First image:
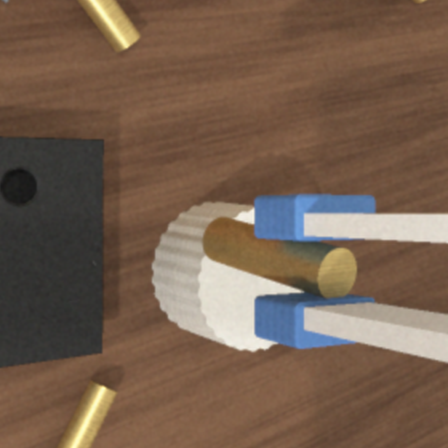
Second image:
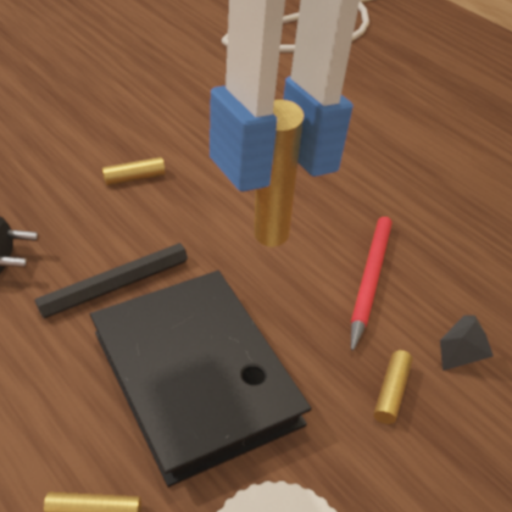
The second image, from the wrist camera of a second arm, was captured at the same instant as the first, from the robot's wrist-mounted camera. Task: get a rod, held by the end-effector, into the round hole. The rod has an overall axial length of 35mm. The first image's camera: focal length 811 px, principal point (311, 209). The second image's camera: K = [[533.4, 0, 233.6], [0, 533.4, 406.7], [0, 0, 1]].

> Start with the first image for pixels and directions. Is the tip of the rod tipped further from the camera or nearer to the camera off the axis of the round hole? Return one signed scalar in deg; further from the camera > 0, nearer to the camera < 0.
-5
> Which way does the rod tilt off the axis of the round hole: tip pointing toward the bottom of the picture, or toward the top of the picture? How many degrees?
Up, 4°
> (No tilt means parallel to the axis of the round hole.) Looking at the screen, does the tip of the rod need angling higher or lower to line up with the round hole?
Lower
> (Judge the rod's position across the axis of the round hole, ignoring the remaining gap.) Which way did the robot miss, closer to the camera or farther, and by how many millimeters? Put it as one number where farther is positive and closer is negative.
+13 mm
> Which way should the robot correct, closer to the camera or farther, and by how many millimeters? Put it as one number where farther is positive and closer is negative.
-13 mm
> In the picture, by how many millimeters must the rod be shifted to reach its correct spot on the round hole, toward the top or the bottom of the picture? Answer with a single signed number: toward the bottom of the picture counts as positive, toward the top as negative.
-5 mm
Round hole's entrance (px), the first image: (20, 186)
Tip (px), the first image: (221, 239)
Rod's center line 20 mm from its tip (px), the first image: (283, 258)
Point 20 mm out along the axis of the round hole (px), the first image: (46, 189)
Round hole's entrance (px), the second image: (253, 374)
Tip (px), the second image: (271, 233)
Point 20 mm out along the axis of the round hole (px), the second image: (256, 345)
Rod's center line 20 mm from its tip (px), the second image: (276, 172)
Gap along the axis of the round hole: 87 mm
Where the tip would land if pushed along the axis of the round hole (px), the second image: (251, 402)
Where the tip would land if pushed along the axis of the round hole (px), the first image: (62, 210)
